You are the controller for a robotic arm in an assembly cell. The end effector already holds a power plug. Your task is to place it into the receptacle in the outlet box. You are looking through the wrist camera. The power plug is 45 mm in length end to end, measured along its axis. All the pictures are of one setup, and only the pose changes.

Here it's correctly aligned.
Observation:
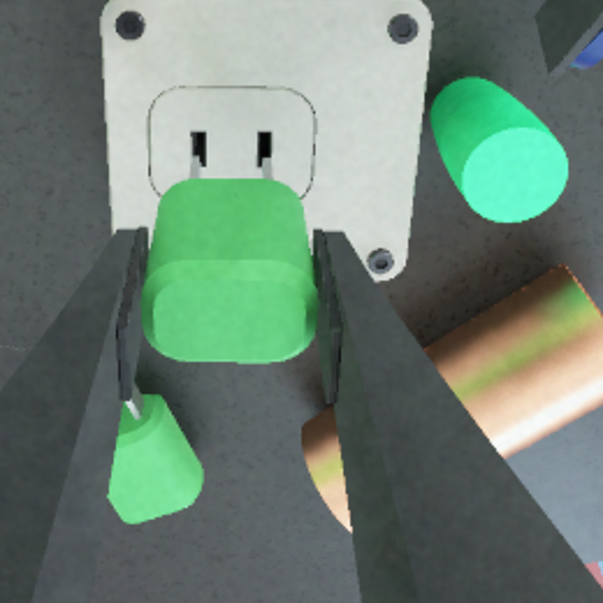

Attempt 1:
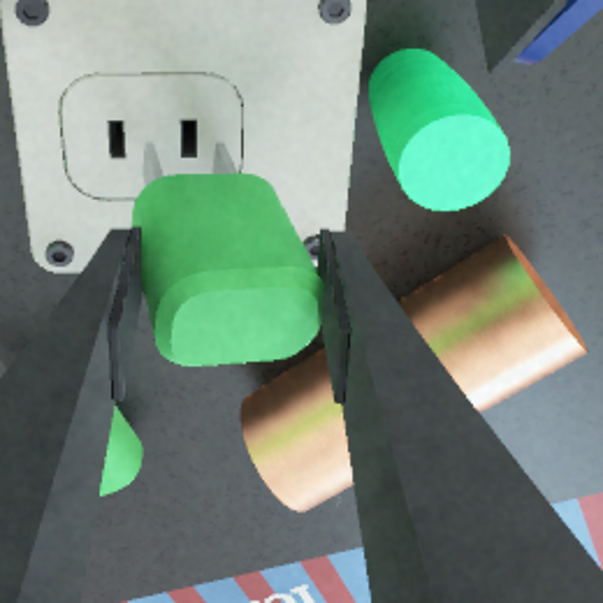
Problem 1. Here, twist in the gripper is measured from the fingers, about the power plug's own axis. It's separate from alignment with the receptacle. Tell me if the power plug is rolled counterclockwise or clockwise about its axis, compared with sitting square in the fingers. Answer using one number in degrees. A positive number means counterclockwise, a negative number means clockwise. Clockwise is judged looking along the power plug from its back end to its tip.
-7

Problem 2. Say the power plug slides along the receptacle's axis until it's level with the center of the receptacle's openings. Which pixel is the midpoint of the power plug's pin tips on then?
[182, 153]

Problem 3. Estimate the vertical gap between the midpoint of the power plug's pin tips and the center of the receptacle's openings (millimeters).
1.4 mm

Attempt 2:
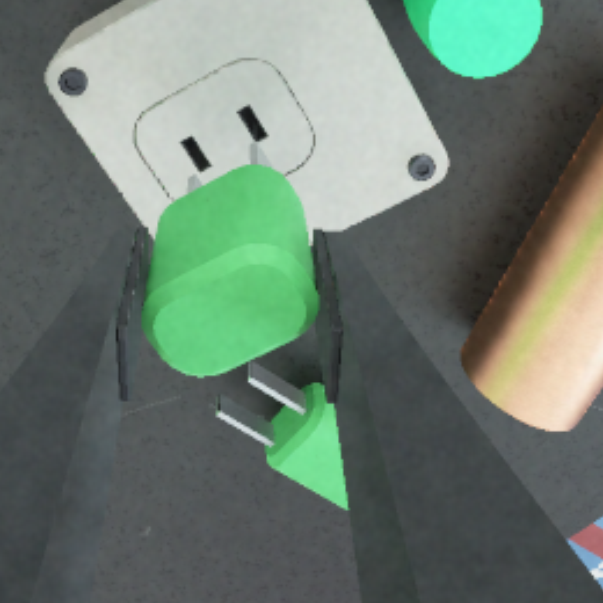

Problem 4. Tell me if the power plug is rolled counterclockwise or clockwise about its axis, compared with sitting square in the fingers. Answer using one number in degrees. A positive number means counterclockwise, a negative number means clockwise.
31

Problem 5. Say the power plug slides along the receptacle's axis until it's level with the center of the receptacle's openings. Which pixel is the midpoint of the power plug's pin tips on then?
[231, 146]

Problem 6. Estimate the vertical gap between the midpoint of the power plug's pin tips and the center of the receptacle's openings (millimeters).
11.8 mm
